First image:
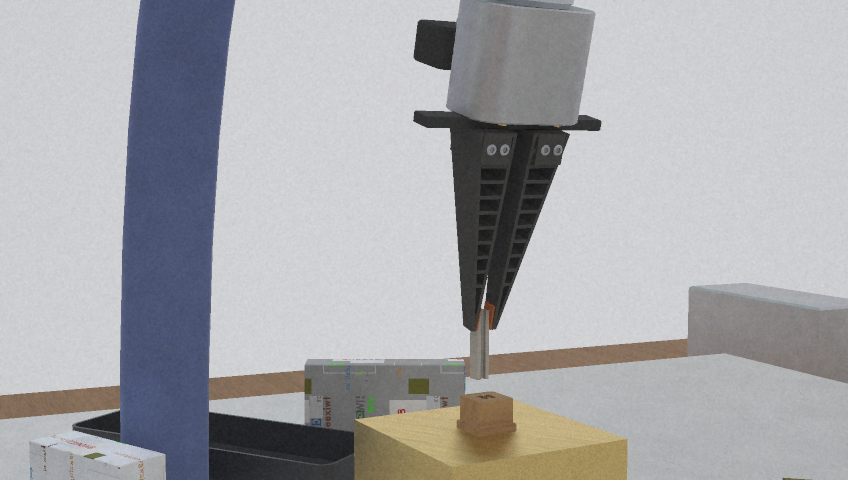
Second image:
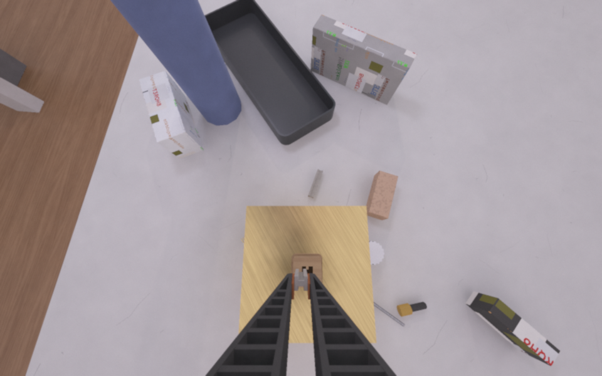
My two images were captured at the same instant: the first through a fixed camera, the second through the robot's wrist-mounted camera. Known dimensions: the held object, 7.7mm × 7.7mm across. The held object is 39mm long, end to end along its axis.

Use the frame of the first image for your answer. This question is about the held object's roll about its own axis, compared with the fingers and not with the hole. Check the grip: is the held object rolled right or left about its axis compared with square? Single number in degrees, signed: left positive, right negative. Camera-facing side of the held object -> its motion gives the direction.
0
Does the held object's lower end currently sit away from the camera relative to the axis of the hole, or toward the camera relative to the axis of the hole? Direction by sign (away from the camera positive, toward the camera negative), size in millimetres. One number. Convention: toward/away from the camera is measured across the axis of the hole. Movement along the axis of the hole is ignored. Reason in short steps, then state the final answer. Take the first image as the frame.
Tip at (479, 378), hole at (486, 396)
Gap along the axis ≈ 11.2 mm
Pushed straight in, it lands at (479, 397)
Its miss has a component of 1.1 px toward the camera
Scale that way ≈ 0.39 px/mm
Offset = 1.1 / 0.39 = 2.8 mm
Final answer: -2.8
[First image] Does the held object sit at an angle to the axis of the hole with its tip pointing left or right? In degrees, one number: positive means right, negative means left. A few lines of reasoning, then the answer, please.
Tip at (479, 378)
30 mm back along its center line: (479, 325)
If it were straight, that would be at (479, 325)
The difference has a component of 0.0 px left
At about 1.78 px/mm, that's 0.0 / 1.78 = 0.0 mm
Its back end leans asin(0.0 / 30) = 0° that way
Final answer: 0
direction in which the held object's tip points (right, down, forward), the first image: [0.00, 1.00, 0.08]
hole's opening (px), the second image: (307, 272)
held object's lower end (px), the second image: (301, 274)
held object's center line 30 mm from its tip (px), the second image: (301, 280)
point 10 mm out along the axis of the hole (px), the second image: (307, 273)
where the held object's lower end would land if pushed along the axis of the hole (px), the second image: (301, 272)
